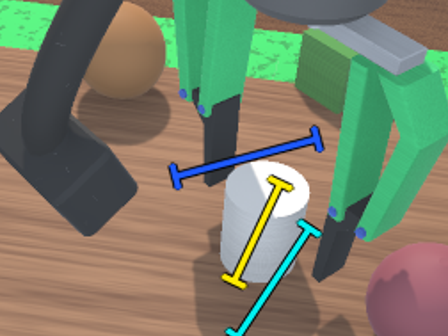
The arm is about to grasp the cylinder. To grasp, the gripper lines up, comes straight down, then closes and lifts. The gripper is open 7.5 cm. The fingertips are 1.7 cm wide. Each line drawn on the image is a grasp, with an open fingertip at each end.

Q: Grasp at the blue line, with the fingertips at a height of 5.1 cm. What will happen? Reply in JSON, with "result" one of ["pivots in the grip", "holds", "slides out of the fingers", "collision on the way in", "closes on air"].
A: {"result": "closes on air"}
